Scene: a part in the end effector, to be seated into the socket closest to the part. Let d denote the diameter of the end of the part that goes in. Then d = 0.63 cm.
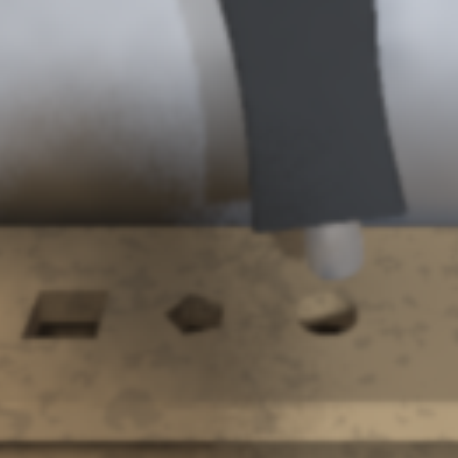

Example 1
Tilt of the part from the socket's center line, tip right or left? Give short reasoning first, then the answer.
Tip at (335, 262)
20 mm back along its center line: (312, 94)
If it were straight, that would be at (338, 92)
The difference has a component of 26.2 px left
At about 9.56 px/mm, that's 26.2 / 9.56 = 2.7 mm
Its tail end leans asin(2.7 / 20) = 8° that way, so its tip points right
Final answer: Right

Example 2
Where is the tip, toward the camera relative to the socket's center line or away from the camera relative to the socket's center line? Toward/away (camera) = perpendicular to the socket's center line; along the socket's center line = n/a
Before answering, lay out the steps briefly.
Tip at (335, 262), socket at (326, 313)
Gap along the axis ≈ 4.1 mm
Pushed straight in, it lands at (335, 296)
Its miss has a component of 18.2 px away from the camera
Scale that way ≈ 5.95 px/mm
Offset = 18.2 / 5.95 = 3.1 mm
Final answer: Away

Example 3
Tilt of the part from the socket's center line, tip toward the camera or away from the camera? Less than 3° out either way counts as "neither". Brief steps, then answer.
If it were straight, the part would be seen about 56° from end-on
It's seen about 56° from end-on
Its tail end leans 56 - 56 = 0°
Final answer: neither

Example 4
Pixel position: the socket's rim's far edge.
(327, 293)

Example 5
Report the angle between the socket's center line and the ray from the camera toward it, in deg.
53°

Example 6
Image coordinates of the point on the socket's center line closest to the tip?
(327, 279)
